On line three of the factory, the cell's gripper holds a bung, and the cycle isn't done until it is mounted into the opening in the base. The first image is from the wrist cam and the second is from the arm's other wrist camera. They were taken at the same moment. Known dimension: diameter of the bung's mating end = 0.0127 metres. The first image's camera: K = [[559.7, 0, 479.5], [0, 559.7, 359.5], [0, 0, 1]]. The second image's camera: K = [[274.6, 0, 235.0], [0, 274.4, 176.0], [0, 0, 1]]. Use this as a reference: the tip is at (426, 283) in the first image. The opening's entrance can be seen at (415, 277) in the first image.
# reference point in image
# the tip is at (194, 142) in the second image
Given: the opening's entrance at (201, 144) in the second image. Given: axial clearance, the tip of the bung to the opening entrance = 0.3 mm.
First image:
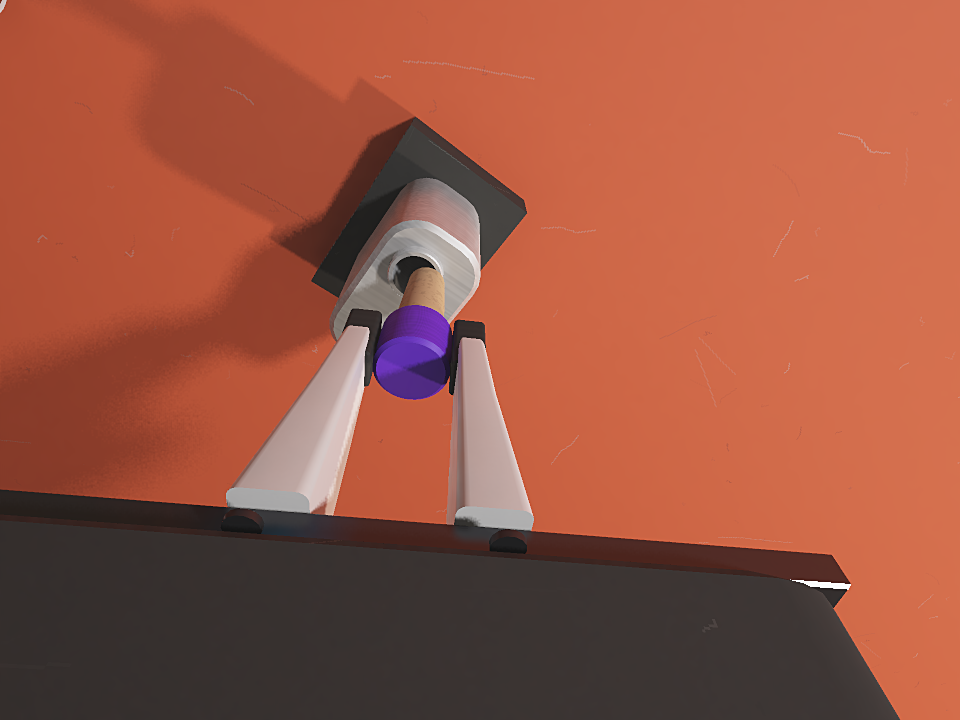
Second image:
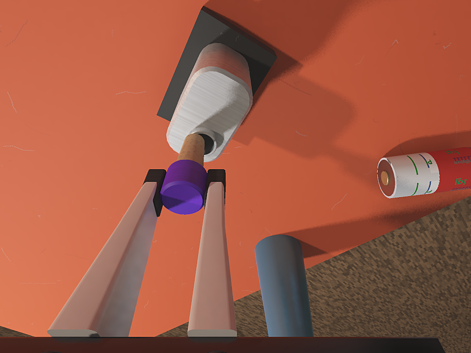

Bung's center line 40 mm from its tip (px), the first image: (412, 360)
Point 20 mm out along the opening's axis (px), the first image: (408, 309)
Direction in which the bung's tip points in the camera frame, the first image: [0.00, -0.56, 0.83]
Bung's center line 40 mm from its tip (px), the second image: (183, 192)
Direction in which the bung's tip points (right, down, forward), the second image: [-0.01, -0.60, 0.80]
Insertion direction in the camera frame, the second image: [0.00, -0.62, 0.78]
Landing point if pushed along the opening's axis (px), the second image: (194, 142)
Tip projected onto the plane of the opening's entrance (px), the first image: (426, 283)
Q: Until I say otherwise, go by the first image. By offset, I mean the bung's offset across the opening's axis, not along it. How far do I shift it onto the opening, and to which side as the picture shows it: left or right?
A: 3.7 mm to the left
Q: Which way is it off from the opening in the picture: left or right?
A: Right
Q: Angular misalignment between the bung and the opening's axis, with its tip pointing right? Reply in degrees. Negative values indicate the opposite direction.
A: 0.3
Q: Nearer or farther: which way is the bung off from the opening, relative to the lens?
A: Farther
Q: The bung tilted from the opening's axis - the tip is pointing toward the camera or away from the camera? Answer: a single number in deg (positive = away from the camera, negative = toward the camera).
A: -1.3
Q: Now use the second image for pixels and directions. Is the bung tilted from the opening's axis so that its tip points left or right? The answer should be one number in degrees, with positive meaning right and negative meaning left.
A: -0.1
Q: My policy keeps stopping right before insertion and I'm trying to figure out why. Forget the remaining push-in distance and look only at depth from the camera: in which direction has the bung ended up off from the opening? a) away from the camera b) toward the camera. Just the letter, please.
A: b
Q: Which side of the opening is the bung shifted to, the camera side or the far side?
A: The camera side, 0.6 mm.
